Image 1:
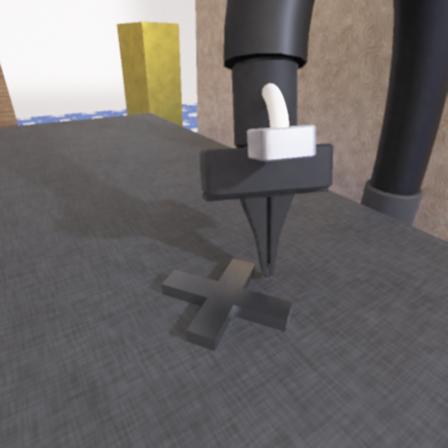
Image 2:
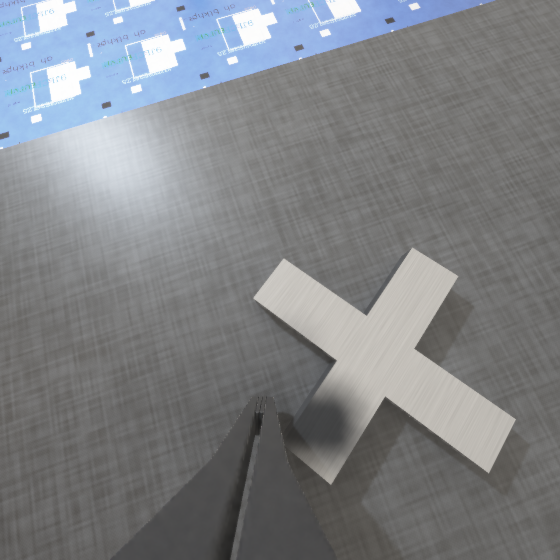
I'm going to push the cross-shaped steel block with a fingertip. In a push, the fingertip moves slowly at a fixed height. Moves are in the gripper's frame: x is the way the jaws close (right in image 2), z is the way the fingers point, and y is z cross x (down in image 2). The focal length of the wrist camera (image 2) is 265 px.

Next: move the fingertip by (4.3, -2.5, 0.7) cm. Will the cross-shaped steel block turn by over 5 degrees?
No

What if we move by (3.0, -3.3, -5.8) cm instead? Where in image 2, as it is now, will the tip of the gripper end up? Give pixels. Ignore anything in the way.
(359, 398)

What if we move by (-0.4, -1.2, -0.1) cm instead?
(255, 382)
